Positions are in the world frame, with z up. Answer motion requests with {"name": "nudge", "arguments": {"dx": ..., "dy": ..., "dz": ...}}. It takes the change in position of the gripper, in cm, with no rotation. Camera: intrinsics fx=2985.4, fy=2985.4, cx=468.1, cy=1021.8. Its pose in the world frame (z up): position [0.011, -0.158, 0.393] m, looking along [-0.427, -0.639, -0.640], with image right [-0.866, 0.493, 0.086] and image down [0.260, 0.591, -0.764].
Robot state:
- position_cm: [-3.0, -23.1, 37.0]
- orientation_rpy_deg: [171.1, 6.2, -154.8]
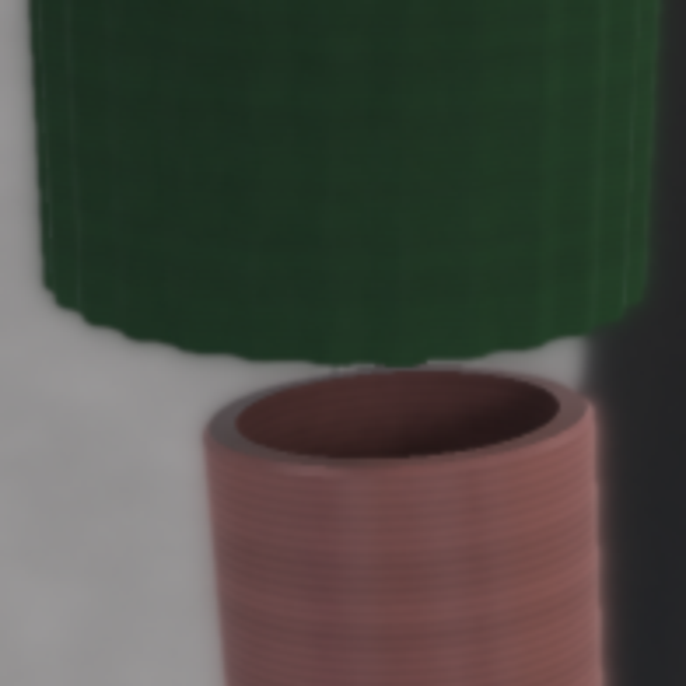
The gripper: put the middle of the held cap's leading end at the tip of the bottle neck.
{"name": "nudge", "arguments": {"dx": 0.0, "dy": 0.4, "dz": -0.2}}
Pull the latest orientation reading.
[171.1, 6.2, -154.8]
